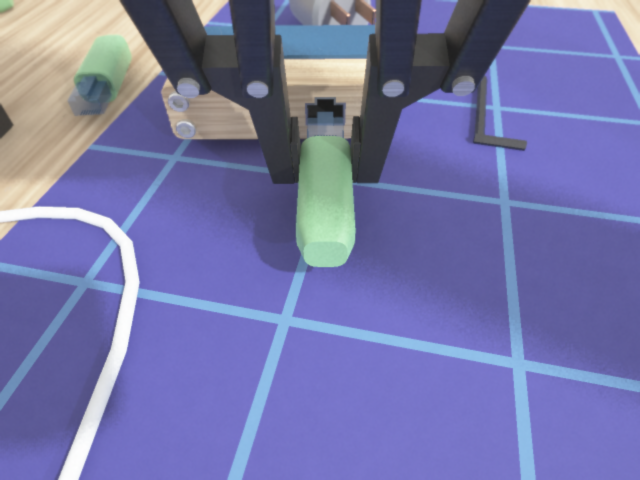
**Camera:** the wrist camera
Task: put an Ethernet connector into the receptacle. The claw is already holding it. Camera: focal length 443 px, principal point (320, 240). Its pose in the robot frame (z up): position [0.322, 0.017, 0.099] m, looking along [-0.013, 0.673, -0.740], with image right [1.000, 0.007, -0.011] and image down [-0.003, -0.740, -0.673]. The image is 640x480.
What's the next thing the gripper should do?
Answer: It's lined up and straight, so slide it straight in.
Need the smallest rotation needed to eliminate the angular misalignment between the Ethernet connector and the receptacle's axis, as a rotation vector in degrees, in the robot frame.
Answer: [-1, 0, 0]
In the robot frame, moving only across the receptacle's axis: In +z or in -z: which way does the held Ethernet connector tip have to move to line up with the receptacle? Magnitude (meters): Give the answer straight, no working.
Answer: +z, 0.0003 m
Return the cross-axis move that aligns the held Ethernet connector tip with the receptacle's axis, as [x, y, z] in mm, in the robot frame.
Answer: [0.0, 0.0, 0.3]
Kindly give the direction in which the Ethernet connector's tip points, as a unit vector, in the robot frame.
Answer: [0.00, 1.00, 0.01]
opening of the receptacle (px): (325, 114)
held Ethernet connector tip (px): (325, 125)
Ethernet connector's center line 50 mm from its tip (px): (325, 237)
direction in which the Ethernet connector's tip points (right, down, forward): [0.01, -0.75, 0.67]
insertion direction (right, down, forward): [0.01, -0.74, 0.67]
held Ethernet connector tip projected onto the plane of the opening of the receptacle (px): (325, 115)
